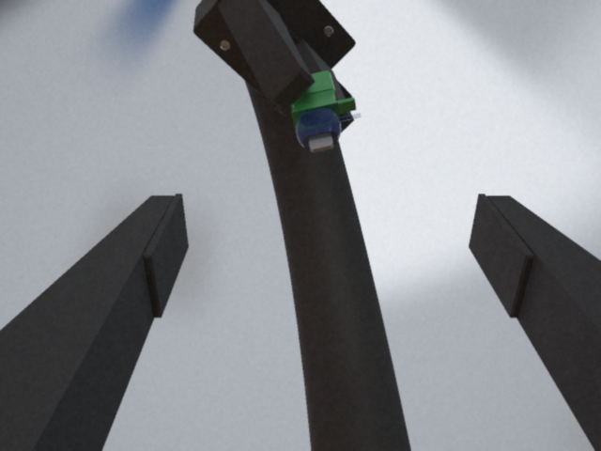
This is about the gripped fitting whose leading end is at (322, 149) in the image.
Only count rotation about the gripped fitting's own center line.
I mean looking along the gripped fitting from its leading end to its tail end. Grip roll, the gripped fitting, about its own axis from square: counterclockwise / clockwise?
Clockwise

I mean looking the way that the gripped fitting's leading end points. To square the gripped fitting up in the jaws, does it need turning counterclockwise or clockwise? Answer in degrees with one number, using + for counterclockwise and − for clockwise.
-32

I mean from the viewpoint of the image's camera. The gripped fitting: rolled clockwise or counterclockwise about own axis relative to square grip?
Clockwise
